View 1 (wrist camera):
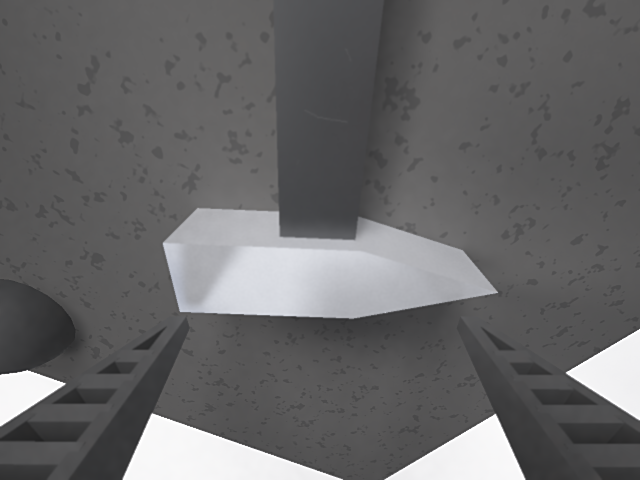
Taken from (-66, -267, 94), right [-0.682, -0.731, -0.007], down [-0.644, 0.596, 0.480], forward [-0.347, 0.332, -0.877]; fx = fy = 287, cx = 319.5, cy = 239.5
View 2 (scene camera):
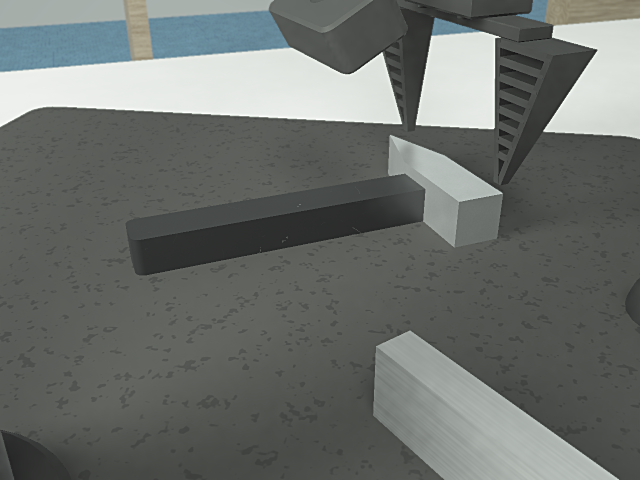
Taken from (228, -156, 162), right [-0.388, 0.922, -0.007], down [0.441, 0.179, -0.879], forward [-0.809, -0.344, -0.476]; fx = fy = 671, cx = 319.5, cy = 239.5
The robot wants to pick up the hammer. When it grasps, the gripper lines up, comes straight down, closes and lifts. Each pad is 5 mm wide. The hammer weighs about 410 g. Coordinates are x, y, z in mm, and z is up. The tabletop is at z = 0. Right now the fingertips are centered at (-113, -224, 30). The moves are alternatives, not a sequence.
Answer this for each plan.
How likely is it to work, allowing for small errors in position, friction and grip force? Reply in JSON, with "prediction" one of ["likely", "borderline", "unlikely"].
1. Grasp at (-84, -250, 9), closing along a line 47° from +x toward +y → {"prediction": "likely"}
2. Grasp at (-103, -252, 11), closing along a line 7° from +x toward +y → {"prediction": "unlikely"}
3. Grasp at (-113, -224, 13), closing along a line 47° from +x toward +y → {"prediction": "unlikely"}
